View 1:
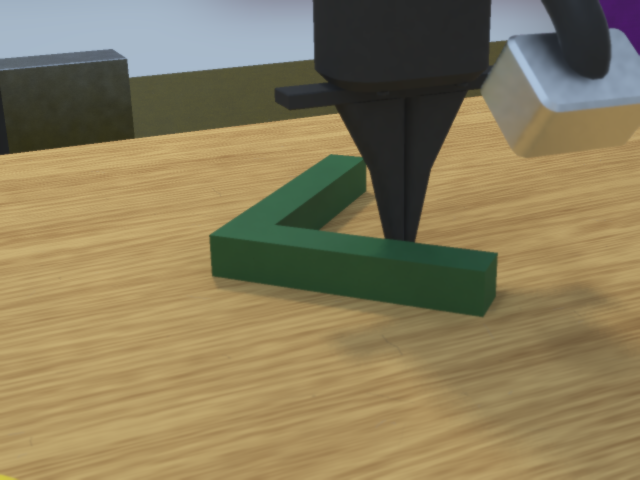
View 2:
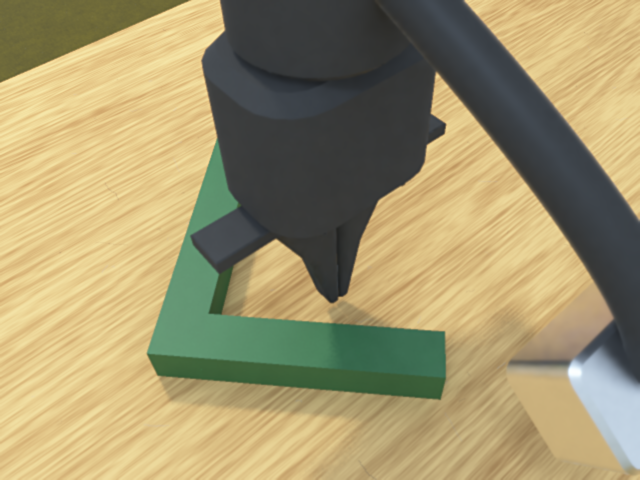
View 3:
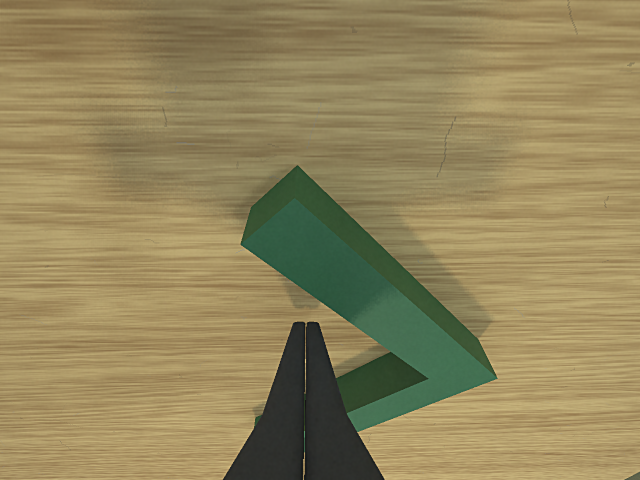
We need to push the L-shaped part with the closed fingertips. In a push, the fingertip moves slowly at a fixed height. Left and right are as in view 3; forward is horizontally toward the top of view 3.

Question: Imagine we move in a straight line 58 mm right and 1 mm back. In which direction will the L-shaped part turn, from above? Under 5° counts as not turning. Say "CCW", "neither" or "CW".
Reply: CW
